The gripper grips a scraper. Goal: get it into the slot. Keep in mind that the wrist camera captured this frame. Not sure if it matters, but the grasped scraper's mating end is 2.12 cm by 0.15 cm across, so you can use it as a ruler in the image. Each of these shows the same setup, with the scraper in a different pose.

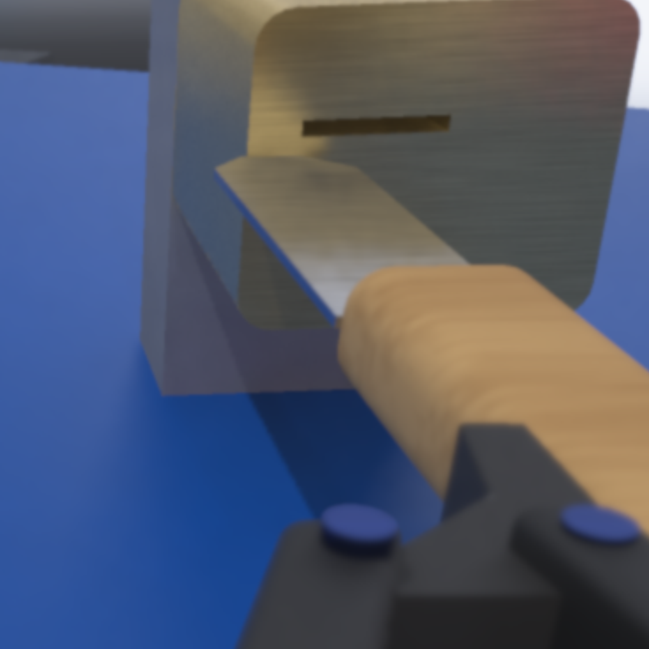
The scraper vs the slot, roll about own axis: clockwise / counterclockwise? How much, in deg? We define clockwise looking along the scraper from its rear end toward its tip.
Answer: 2° clockwise

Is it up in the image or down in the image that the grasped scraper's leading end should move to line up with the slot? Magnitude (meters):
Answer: 0.0048 m up

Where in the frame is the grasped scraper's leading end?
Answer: [271, 158]

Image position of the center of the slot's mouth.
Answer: [376, 125]

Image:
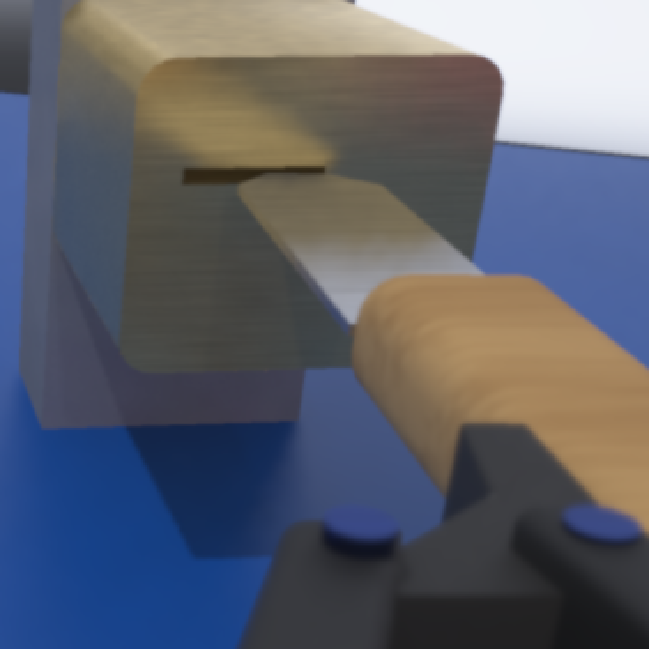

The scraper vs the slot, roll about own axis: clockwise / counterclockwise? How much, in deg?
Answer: 0°

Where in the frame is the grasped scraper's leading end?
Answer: [296, 176]

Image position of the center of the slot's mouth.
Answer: [254, 175]

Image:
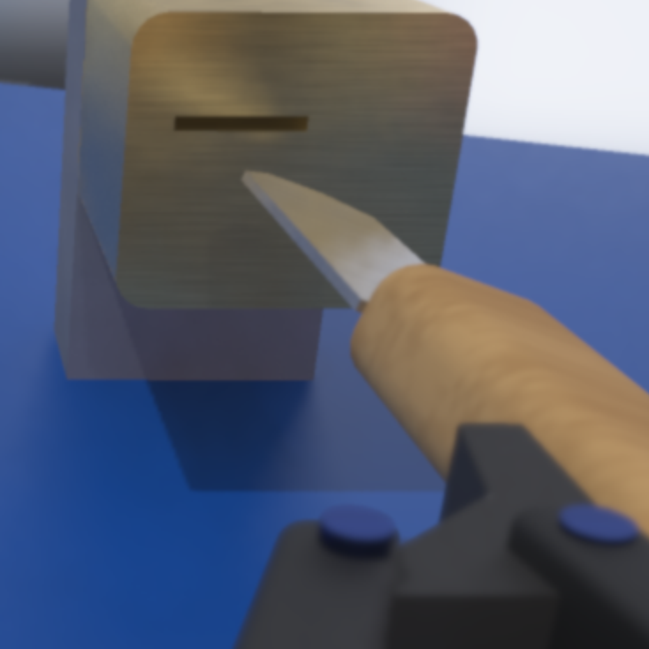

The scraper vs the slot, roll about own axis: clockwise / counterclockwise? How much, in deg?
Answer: 19° clockwise

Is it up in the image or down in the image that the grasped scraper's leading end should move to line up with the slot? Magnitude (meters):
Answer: 0.0050 m up

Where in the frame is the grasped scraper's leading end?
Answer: [295, 185]

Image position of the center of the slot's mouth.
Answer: [241, 123]

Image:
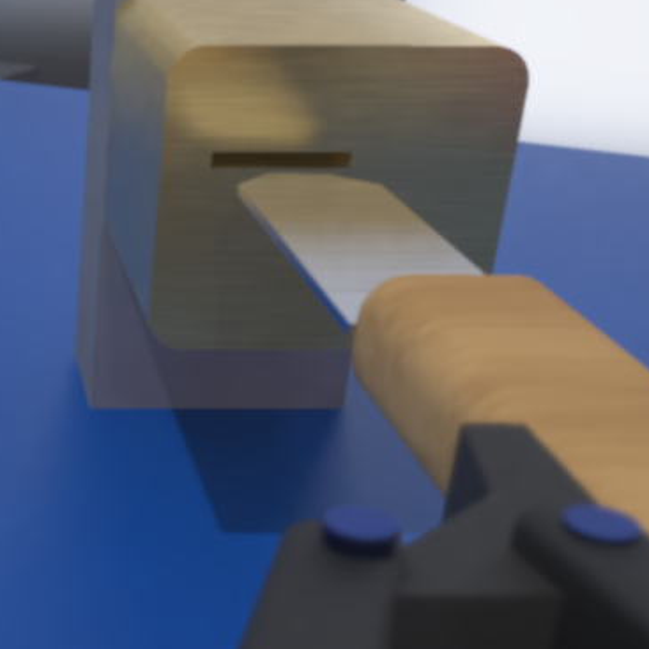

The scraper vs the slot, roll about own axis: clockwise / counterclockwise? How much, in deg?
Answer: 0°

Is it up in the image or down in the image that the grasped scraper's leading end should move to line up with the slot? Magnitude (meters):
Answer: 0.0000 m

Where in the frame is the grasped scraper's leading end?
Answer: [296, 176]

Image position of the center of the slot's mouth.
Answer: [280, 160]

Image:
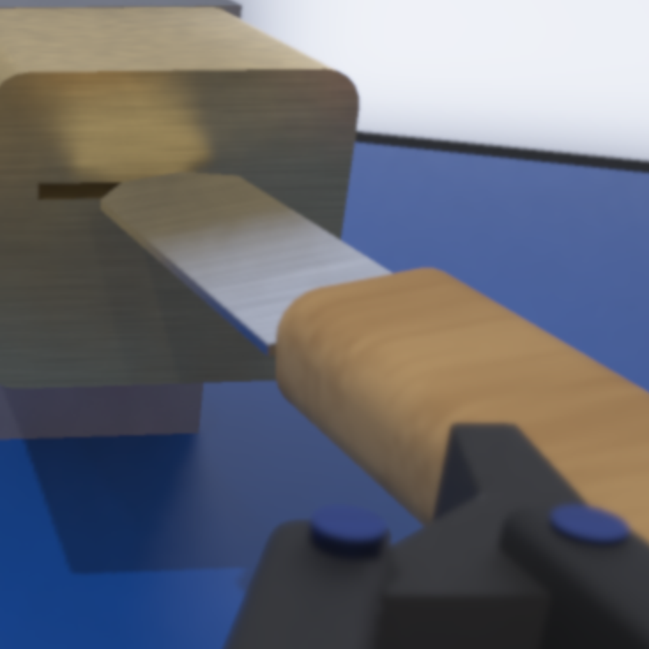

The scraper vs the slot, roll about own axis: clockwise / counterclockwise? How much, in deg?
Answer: 7° counterclockwise

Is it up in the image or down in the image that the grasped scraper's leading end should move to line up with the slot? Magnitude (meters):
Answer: 0.0017 m down

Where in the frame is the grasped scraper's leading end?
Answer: [151, 179]

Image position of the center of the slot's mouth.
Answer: [110, 190]

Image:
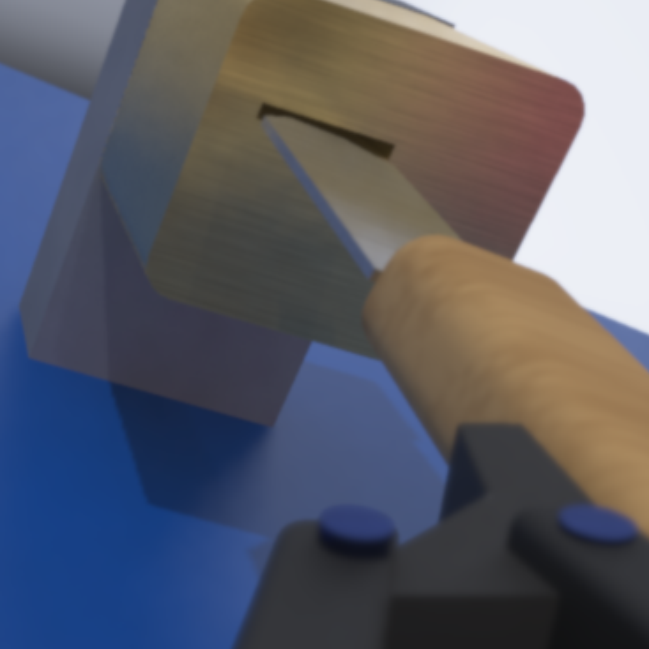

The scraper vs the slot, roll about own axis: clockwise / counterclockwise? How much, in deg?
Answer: 3° clockwise

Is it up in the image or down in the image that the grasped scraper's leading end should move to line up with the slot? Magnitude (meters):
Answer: 0.0012 m down

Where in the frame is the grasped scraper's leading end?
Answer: [315, 130]

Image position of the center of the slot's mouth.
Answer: [326, 131]

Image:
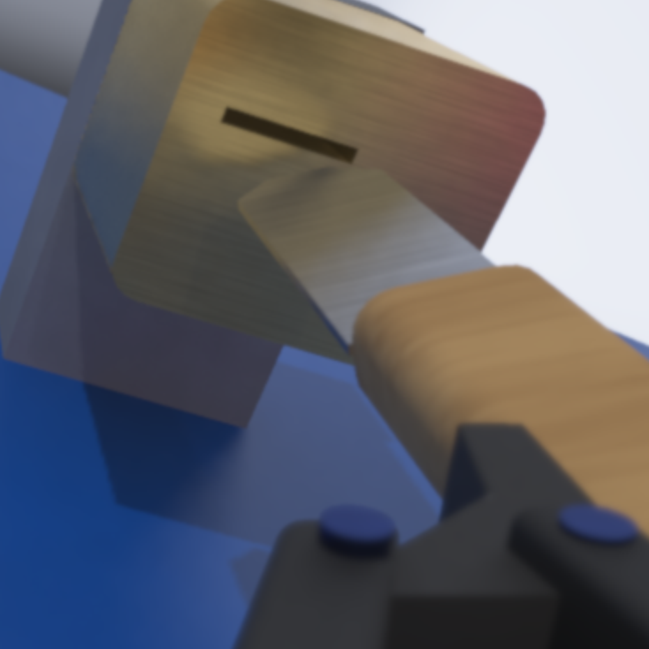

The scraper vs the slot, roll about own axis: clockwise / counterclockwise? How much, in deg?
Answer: 30° counterclockwise

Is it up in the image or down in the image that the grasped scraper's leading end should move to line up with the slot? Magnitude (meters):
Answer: 0.0048 m up

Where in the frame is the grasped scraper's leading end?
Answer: [296, 176]

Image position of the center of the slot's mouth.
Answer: [289, 135]

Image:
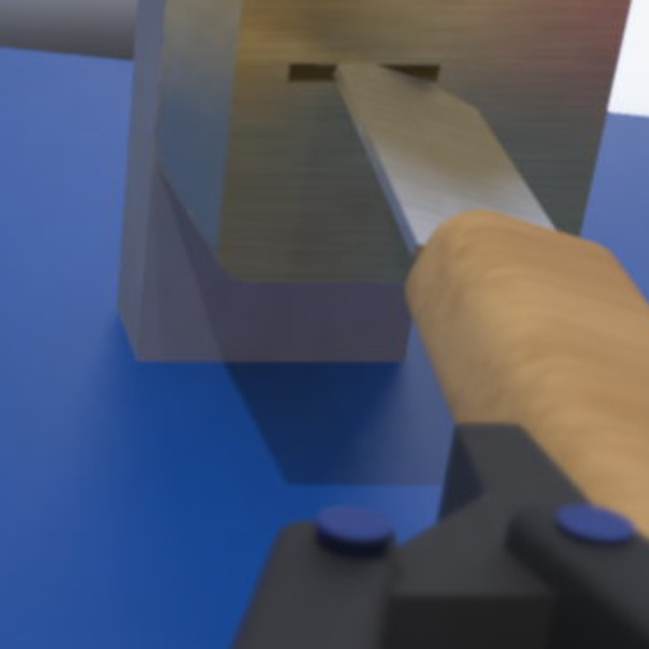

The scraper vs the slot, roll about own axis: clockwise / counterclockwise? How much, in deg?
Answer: 16° clockwise

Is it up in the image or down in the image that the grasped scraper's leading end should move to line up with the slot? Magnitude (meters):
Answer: 0.0001 m down

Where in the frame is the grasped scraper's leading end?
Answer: [395, 73]

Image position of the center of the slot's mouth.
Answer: [363, 73]
